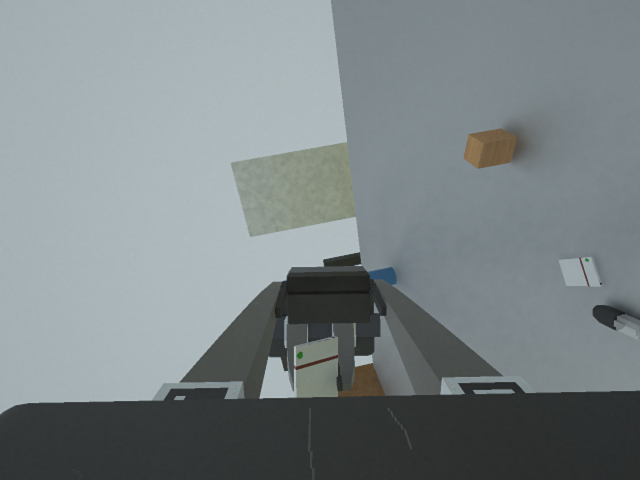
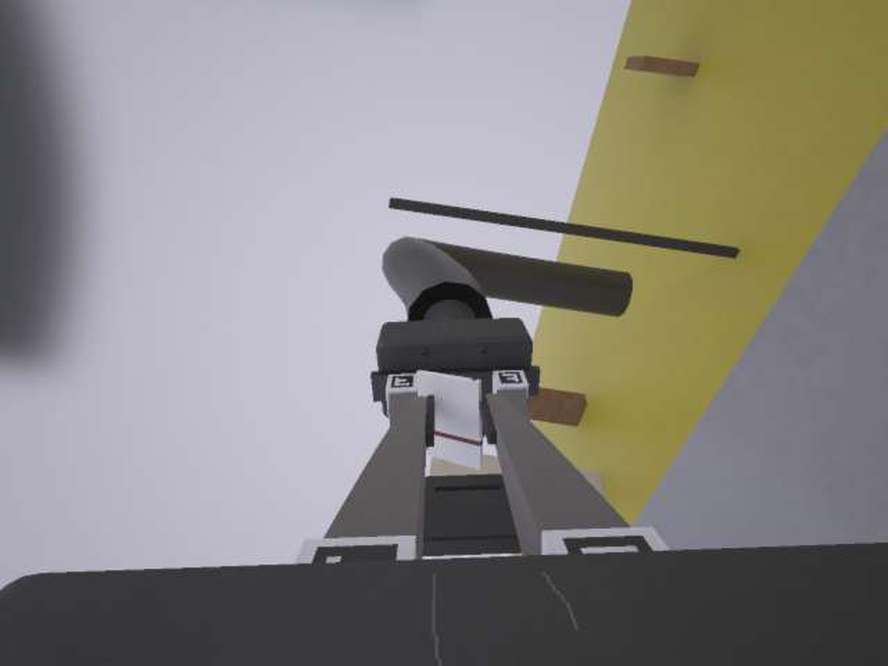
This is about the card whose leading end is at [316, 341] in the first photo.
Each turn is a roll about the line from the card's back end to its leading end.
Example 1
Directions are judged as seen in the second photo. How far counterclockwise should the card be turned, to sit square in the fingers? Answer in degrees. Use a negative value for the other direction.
32
